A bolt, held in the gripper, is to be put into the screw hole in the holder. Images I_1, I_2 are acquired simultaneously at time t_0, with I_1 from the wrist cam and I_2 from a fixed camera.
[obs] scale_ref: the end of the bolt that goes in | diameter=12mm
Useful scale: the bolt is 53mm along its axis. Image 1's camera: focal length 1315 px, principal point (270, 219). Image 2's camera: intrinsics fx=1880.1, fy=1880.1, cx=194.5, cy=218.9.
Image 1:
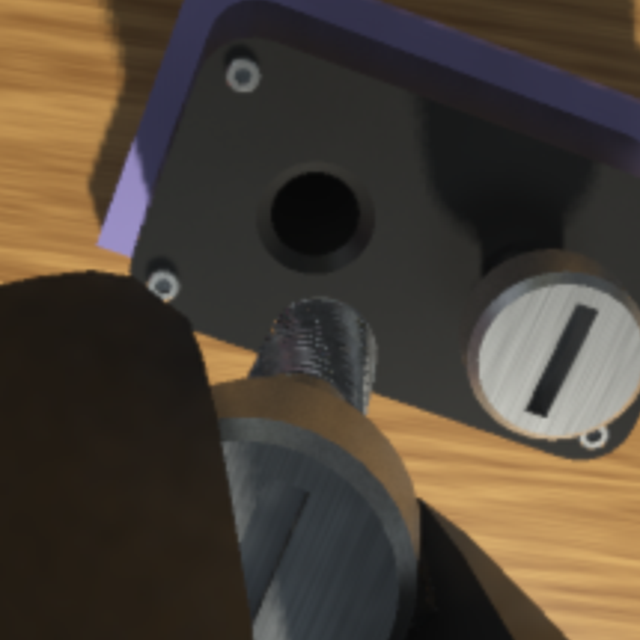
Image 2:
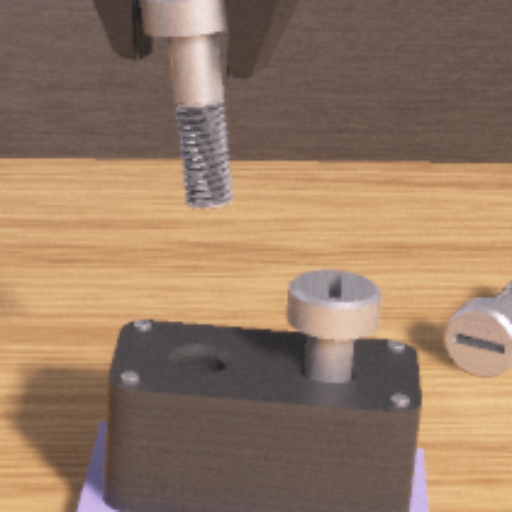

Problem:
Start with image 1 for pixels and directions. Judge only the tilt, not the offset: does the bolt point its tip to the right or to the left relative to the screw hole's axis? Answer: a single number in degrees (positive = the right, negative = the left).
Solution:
7

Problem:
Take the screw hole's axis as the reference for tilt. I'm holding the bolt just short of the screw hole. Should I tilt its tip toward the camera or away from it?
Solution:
Toward the camera.

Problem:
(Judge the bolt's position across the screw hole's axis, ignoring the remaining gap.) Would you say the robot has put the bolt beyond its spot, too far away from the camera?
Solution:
Yes

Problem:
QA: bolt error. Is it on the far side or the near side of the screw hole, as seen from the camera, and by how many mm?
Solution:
Far side, 0.7 mm

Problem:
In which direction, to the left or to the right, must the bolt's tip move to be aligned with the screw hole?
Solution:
right
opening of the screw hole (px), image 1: (315, 218)
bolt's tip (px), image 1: (322, 348)
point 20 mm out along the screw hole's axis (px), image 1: (320, 270)
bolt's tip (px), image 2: (209, 202)
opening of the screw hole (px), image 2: (201, 357)
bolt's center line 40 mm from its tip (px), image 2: (193, 39)
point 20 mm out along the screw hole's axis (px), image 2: (206, 284)
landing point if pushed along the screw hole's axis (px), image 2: (199, 359)
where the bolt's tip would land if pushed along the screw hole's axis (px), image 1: (310, 224)

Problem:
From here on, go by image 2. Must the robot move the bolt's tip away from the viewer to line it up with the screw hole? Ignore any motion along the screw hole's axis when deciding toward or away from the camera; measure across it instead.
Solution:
yes

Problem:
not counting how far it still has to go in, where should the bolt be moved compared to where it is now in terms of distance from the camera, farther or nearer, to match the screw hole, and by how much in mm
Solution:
farther, 0.9 mm
